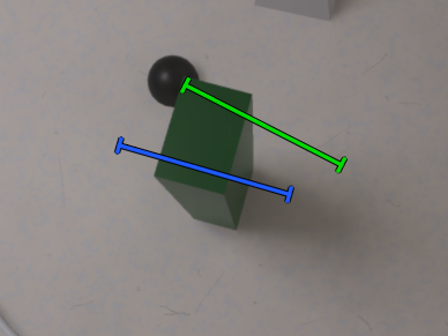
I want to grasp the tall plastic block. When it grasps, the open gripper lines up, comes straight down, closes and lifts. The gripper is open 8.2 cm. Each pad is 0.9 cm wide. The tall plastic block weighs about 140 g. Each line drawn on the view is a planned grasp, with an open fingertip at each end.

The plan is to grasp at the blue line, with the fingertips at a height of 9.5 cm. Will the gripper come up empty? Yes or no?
No
